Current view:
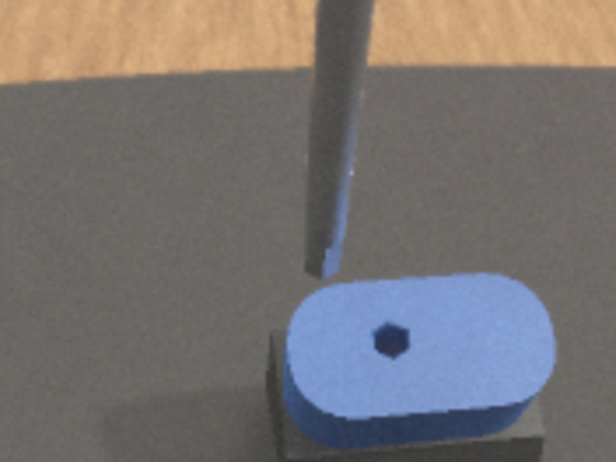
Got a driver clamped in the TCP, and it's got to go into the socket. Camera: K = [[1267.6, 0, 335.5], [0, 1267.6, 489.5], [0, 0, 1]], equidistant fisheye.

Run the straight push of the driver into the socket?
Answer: No. Tilt the driver's tail end 3 degrees away from the camera, pivoting on its tip. Shift the driver 11 mm right and 4 mm away from the camera. Then push it straight in.
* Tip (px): x=320, y=263
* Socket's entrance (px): x=391, y=339
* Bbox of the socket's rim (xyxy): [373, 322, 408, 357]
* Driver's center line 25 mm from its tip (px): x=329, y=170
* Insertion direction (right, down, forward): [-0.08, 0.25, 0.97]
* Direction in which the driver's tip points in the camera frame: [-0.05, 0.21, 0.98]
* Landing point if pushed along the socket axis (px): x=306, y=345
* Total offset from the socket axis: 12 mm
